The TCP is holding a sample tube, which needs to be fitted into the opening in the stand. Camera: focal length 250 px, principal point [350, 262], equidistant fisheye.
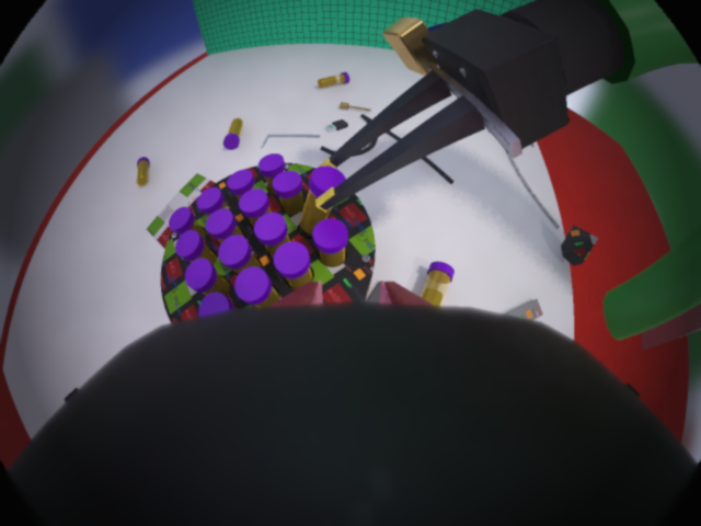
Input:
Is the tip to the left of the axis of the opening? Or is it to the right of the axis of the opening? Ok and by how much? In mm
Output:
0.5 mm right

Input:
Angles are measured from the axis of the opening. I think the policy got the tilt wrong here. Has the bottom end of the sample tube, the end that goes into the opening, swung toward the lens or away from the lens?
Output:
away

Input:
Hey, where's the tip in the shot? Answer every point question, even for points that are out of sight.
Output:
[311, 224]

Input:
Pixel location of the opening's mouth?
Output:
[311, 227]

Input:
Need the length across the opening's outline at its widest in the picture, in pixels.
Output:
28

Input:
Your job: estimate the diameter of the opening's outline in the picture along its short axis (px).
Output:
23

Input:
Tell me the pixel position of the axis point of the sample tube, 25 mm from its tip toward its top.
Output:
[317, 207]

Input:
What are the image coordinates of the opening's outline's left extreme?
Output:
[297, 230]

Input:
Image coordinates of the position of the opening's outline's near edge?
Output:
[314, 238]

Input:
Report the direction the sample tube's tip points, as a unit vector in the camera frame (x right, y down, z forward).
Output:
[-0.33, 0.40, 0.86]

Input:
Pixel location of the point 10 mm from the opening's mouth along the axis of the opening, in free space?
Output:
[310, 220]

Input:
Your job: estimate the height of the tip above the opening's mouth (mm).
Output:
5.2

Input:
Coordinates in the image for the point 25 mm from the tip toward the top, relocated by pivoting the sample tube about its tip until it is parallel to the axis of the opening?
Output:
[307, 206]

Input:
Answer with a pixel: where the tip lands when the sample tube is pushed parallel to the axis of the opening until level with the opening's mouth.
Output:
[312, 227]

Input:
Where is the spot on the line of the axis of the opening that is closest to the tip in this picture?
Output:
[310, 224]
